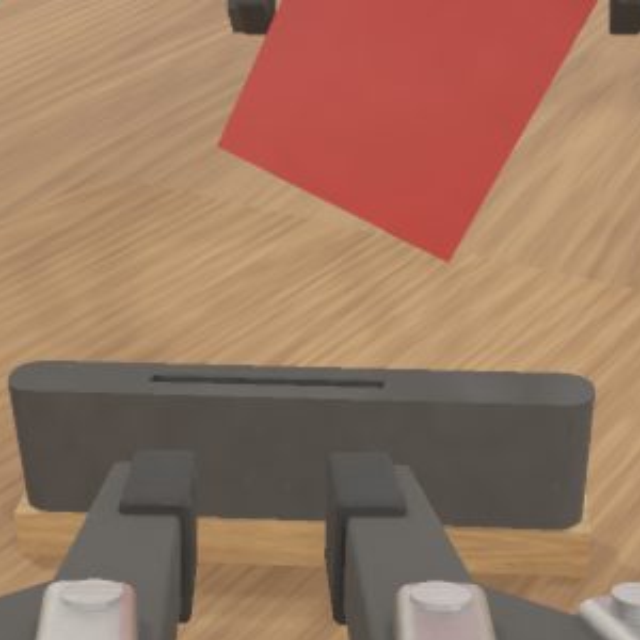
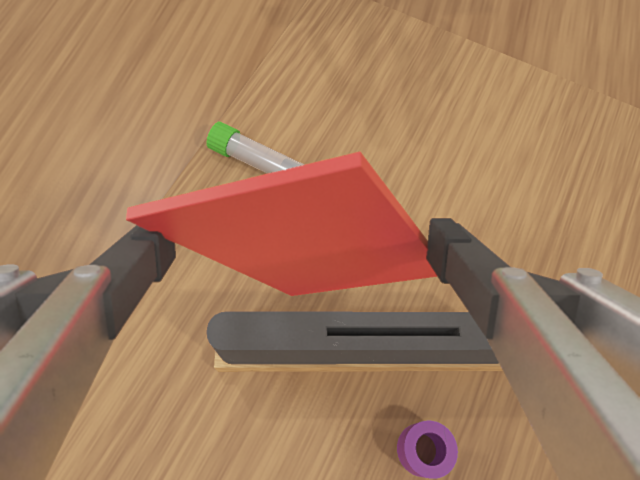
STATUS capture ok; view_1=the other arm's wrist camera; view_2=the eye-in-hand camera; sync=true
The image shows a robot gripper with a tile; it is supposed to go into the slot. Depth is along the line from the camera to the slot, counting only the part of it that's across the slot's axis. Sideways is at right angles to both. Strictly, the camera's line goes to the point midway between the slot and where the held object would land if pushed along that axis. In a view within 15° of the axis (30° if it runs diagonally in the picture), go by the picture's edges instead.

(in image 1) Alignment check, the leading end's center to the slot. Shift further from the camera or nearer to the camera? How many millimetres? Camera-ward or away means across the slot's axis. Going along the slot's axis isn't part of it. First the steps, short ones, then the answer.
Image 1: leading end at [334, 203], slot at [266, 380]
Image 2: leading end at [364, 282], slot at [393, 331]
Let g be the gap along the axis, d the offset away from image 1's camera, and s the offset to the right in image 1
s ≈ 17.4 mm
In image 1 it looks 38.3 mm out along the axis: 0.89 g + 0.46 d - 0.01 s = 38.3
In image 2 it looks 7.2 mm out along the axis: 0.29 g - 0.65 d - 0.7 s = 7.2
Solving: g = 47.7 mm, d = -8.6 mm
Answer: 8.6 mm further

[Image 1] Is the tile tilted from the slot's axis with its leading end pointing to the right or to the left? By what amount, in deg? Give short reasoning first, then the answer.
Leading end at [334, 203]
30 mm back along its center line: [397, 79]
If it were straight, that would be at [332, 65]
The difference has a component of 65.1 px to the right
At about 4.76 px/mm, that's 65.1 / 4.76 = 13.7 mm
Its tail end leans asin(13.7 / 30) = 27° that way, so its leading end points to the left
Answer: 27° left

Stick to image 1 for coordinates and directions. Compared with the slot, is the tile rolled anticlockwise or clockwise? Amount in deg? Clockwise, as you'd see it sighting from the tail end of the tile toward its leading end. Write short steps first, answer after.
Across its leading end, its midline runs from [217, 144] to [448, 261]
Matched to the slot, that would run from [217, 144] to [448, 261]
So it's rolled about 0°
Answer: 0°

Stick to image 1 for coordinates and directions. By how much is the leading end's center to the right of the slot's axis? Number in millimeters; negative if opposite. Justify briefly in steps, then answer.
Leading end at [334, 203], slot at [266, 380]
Gap along the axis ≈ 47.9 mm
Pushed straight in, it lands at [337, 394]
Its miss has a component of 71.0 px to the right
Scale that way ≈ 4.09 px/mm
Offset = 71.0 / 4.09 = 17.4 mm
Answer: 17.4
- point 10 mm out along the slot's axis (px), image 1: [264, 343]
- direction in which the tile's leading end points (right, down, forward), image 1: [-0.43, 0.76, 0.49]
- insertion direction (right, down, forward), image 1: [0.03, 0.84, 0.55]
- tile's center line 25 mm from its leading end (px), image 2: [337, 262]
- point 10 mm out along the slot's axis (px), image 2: [398, 325]
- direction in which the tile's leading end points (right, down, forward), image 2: [0.41, 0.31, 0.86]
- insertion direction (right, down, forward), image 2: [-0.04, 0.39, 0.92]
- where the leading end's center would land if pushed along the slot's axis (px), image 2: [351, 317]

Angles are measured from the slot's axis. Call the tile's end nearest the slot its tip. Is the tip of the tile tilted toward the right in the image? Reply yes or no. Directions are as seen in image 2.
yes
